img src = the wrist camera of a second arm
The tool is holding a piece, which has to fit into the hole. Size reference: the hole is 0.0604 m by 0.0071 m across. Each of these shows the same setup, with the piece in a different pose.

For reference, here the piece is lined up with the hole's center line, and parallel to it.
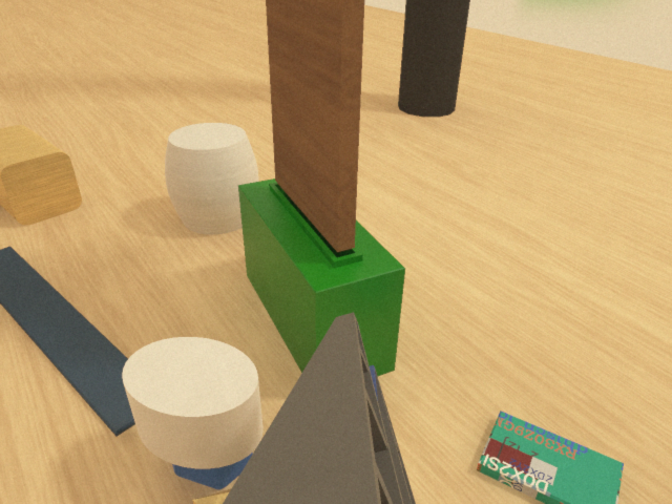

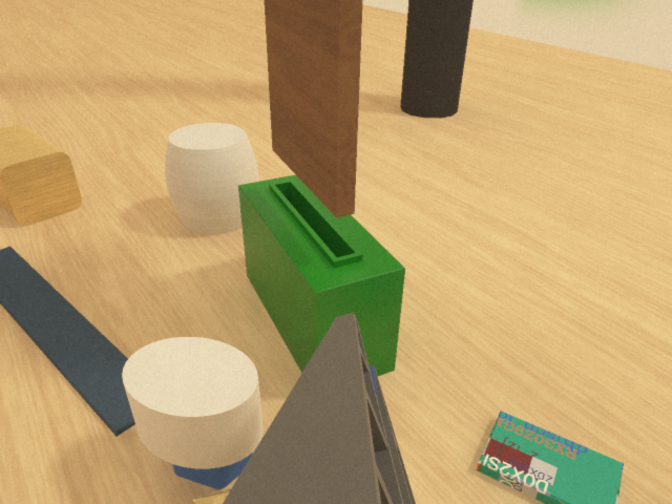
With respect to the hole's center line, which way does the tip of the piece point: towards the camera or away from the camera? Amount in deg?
0°
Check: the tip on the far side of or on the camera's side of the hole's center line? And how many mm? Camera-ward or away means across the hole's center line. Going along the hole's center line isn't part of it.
2.5 mm to the camera's side
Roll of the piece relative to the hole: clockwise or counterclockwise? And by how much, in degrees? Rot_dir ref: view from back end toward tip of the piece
0°
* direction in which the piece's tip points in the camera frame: [-0.01, 0.84, 0.55]

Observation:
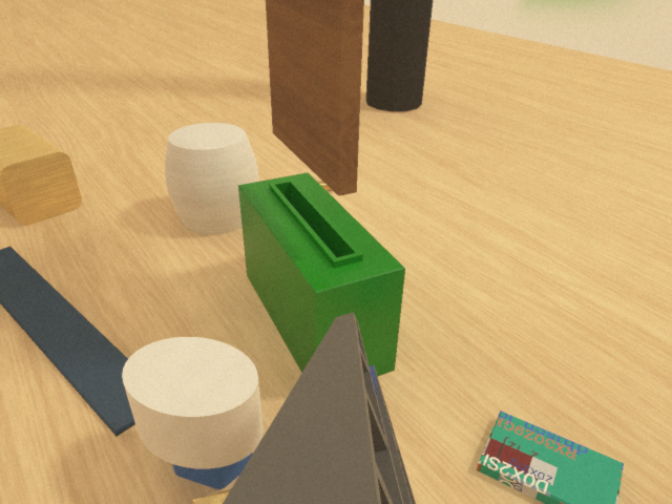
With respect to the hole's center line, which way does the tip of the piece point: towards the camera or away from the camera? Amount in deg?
0°
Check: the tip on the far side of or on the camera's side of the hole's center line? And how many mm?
0.0 mm
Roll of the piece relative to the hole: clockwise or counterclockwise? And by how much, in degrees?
0°
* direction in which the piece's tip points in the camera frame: [-0.01, 0.84, 0.54]

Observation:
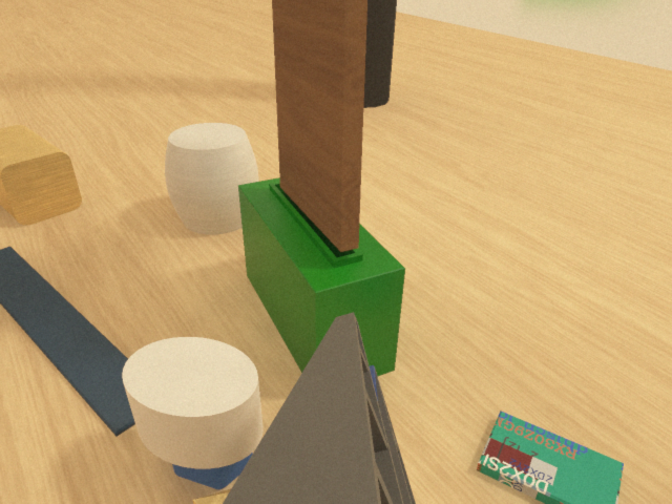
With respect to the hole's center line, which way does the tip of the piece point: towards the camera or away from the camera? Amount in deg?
4° towards
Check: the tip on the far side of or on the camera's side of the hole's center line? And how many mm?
3.4 mm to the camera's side
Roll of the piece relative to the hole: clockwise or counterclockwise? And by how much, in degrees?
1° clockwise
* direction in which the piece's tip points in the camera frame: [-0.01, 0.87, 0.49]

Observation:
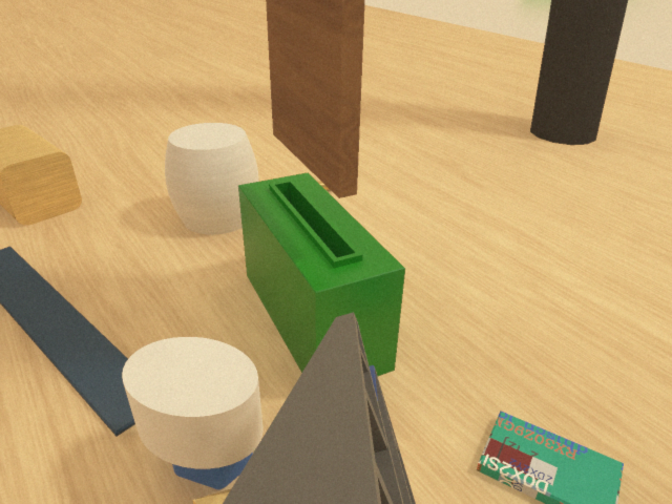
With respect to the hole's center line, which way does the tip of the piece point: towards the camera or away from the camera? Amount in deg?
0°
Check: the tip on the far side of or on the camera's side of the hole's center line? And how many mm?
0.1 mm to the far side
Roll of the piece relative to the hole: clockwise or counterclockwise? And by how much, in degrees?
0°
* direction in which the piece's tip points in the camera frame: [-0.01, 0.84, 0.55]

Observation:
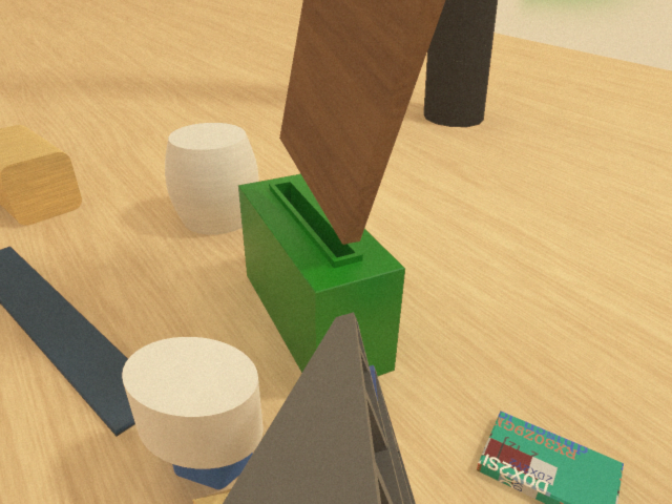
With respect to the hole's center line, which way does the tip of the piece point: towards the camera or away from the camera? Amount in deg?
12° away
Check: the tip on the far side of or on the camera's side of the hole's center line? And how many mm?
1.8 mm to the camera's side
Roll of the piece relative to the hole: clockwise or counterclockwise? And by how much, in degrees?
1° counterclockwise
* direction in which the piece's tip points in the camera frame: [-0.22, 0.69, 0.69]

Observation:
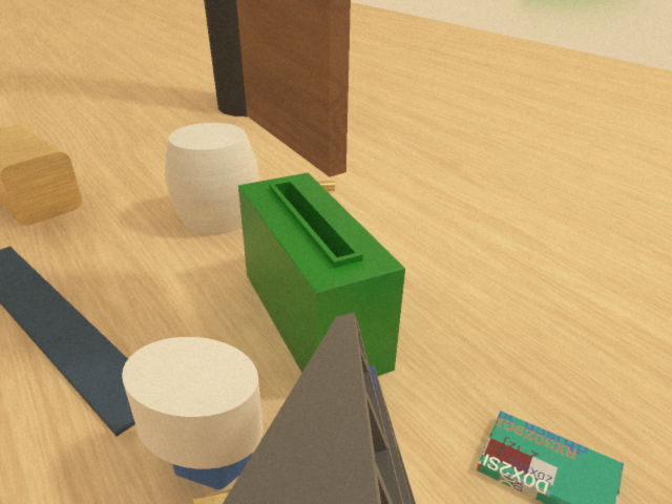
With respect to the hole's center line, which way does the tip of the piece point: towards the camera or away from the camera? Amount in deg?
2° away
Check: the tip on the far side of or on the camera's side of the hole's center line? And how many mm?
2.7 mm to the far side
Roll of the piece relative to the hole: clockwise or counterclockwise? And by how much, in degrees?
7° counterclockwise
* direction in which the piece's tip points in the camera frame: [-0.01, 0.81, 0.58]

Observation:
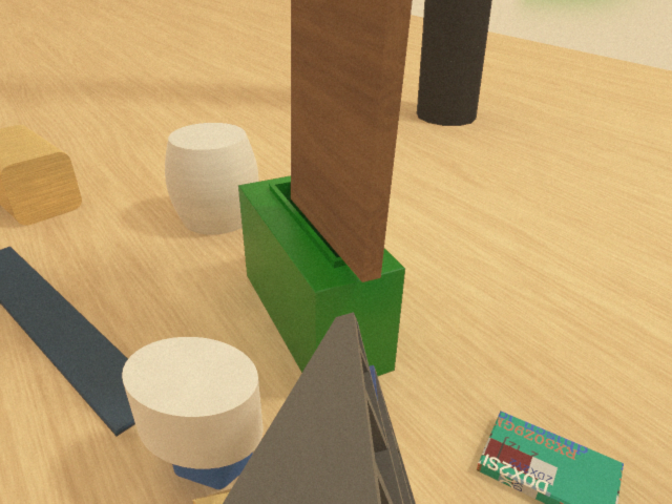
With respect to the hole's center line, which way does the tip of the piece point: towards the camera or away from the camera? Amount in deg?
1° towards
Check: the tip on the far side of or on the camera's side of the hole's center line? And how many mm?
17.8 mm to the camera's side
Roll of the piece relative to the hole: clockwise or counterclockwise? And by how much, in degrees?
0°
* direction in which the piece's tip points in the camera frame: [-0.05, 0.84, 0.53]
